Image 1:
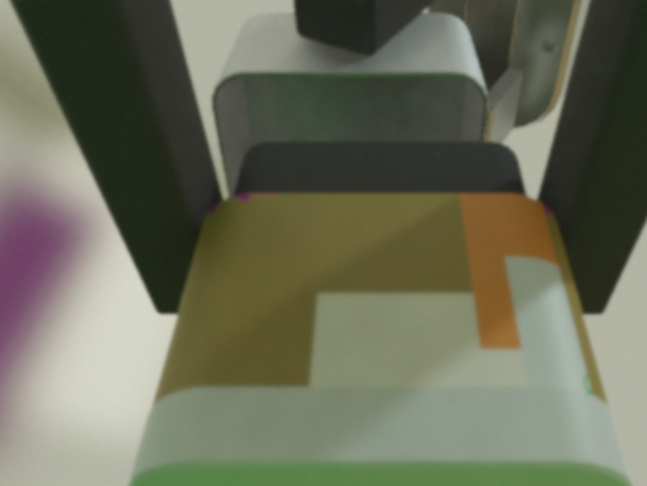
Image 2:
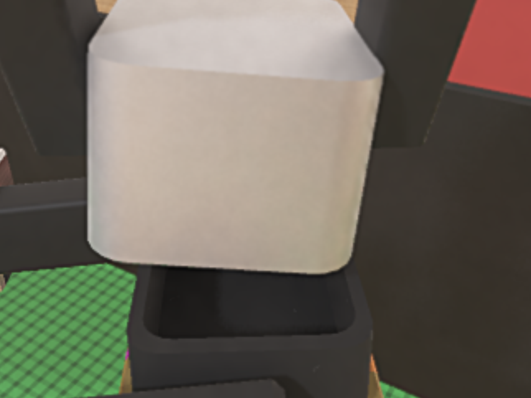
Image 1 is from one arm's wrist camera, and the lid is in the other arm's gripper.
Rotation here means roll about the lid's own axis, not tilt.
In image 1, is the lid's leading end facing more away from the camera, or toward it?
Toward
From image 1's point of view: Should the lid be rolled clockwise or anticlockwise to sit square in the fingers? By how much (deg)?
0 deg
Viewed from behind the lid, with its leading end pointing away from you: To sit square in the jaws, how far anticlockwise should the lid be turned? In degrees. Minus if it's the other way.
0
